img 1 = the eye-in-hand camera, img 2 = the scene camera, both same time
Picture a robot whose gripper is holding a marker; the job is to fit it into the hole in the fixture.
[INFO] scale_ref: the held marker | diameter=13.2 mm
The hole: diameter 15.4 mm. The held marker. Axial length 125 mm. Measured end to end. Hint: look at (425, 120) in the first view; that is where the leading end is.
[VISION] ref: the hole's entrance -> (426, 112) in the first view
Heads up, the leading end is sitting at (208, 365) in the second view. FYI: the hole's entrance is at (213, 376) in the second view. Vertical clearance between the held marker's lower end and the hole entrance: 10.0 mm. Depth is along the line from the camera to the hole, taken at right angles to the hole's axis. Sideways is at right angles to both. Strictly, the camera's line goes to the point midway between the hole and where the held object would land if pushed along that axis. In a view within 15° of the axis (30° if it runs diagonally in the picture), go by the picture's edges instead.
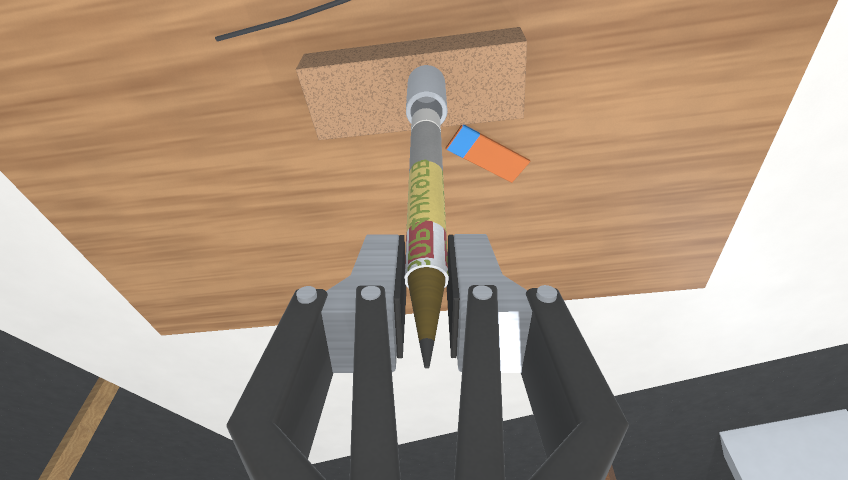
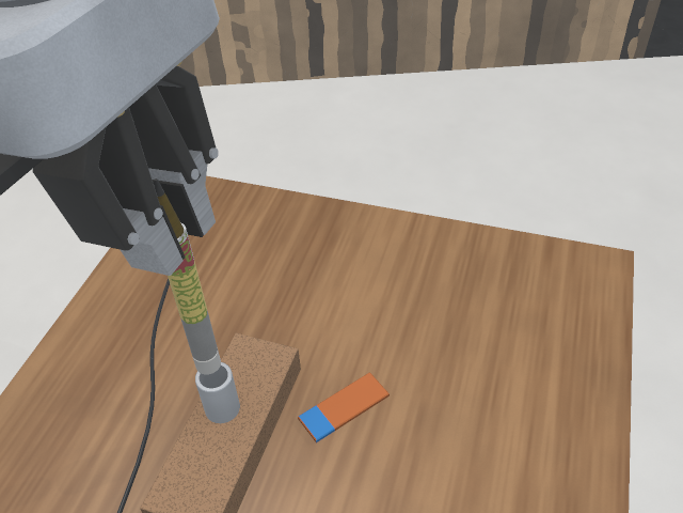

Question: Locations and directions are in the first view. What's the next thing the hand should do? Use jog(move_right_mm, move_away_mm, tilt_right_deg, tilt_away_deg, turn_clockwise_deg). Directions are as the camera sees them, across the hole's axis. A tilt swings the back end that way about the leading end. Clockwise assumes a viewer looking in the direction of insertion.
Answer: jog(0.3, 0.8, 0, 0, 0)
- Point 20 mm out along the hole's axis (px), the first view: (426, 133)
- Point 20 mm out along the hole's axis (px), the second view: (207, 353)
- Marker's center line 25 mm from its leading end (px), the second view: (200, 335)
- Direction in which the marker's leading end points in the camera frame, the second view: [0.03, 0.70, 0.72]
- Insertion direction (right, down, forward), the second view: [0.03, 0.70, 0.72]
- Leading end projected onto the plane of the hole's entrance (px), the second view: (211, 376)
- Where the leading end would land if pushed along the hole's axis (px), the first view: (425, 110)
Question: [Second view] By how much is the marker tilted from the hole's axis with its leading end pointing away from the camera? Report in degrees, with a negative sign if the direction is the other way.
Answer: 0
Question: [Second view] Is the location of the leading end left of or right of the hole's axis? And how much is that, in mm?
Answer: 0.8 mm left
